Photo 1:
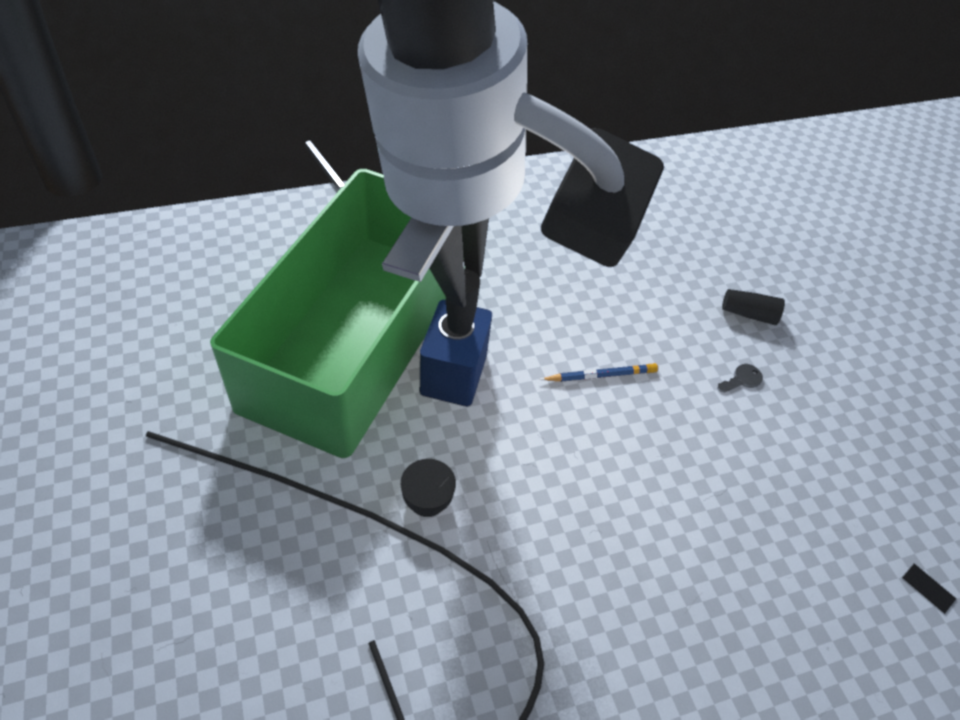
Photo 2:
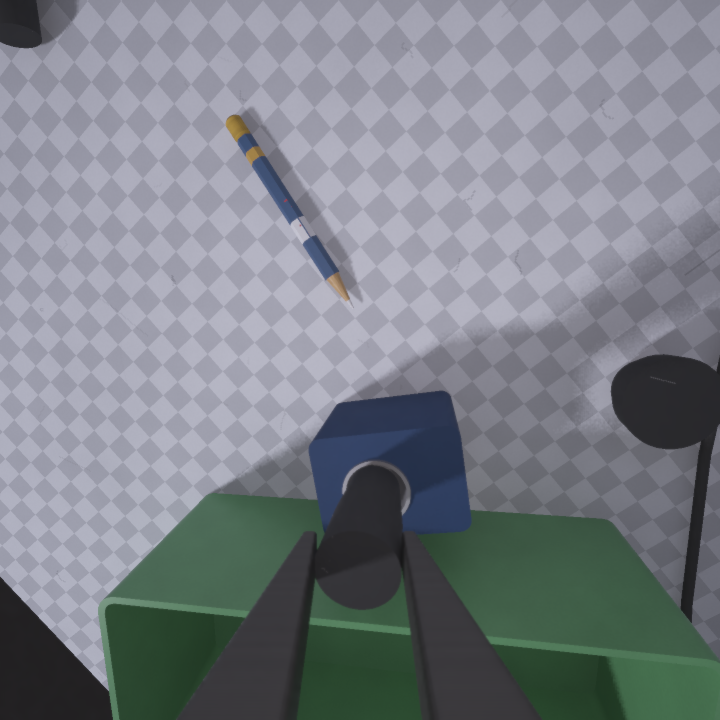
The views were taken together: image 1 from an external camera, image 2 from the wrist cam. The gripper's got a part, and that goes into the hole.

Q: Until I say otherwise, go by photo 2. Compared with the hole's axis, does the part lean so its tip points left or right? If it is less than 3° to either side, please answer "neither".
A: neither
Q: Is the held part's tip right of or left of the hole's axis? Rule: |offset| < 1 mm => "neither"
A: neither
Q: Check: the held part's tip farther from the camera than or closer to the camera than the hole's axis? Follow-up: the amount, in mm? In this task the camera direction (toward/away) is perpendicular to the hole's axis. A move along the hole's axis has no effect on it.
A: Closer, 2 mm
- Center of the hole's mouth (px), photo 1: [456, 325]
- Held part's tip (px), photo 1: [459, 325]
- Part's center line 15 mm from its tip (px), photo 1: [461, 310]
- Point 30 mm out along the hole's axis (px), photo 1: [458, 294]
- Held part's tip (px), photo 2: [375, 488]
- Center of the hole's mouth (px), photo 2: [376, 493]
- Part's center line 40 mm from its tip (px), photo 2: [358, 564]
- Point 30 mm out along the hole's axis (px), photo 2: [365, 545]
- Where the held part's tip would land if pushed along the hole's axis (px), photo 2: [375, 486]
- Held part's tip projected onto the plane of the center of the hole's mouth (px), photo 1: [459, 326]
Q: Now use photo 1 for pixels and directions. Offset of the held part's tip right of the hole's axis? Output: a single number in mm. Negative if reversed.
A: 2
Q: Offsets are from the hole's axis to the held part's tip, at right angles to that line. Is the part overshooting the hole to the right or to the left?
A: right
